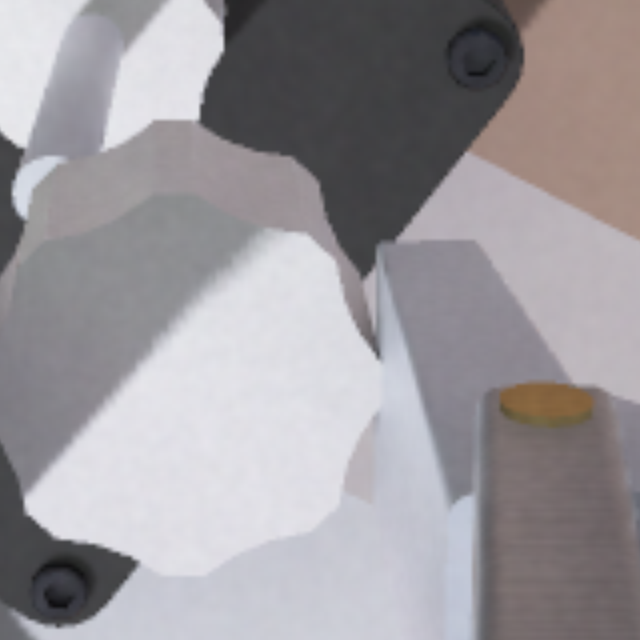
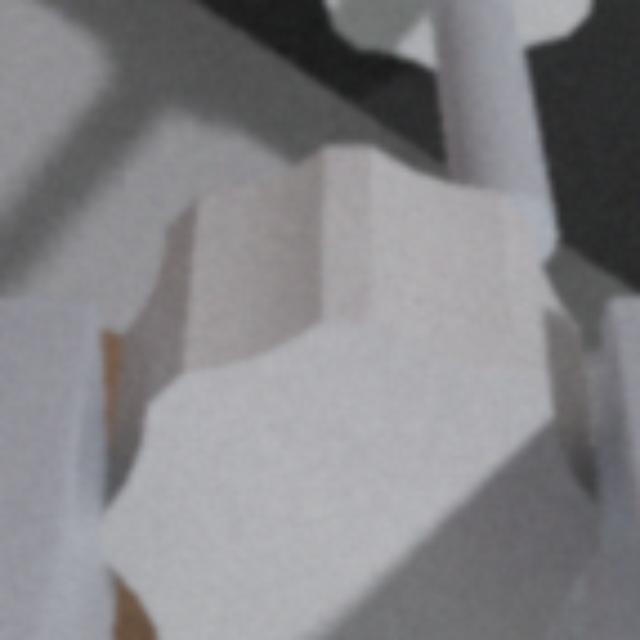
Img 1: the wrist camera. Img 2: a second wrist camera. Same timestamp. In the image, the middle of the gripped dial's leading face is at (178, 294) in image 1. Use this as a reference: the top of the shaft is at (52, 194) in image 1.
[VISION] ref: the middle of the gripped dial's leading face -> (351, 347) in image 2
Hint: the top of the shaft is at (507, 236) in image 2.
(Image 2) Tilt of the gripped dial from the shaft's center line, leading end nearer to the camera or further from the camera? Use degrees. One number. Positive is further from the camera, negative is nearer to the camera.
-0.6

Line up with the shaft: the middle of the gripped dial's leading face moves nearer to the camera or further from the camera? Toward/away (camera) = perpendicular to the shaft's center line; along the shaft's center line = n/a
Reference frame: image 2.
further

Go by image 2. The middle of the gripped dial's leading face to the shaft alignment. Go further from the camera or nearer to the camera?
further

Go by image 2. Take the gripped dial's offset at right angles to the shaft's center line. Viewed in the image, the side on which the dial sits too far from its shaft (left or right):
Left

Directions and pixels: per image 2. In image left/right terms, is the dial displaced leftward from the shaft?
Yes

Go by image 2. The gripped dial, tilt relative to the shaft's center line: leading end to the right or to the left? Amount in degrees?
right, 1.8°

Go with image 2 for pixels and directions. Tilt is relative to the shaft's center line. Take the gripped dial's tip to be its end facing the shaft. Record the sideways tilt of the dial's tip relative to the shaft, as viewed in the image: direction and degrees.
Right, 1.8°
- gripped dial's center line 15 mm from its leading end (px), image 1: (179, 373)
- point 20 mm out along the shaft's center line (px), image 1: (28, 283)
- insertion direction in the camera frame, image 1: [0.04, -0.25, 0.97]
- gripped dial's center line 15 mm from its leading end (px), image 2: (351, 504)
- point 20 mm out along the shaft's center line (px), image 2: (535, 415)
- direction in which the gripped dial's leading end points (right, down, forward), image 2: [0.00, -0.59, 0.80]
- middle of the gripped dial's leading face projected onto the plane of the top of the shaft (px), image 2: (343, 206)
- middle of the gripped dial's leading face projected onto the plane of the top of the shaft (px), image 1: (184, 221)
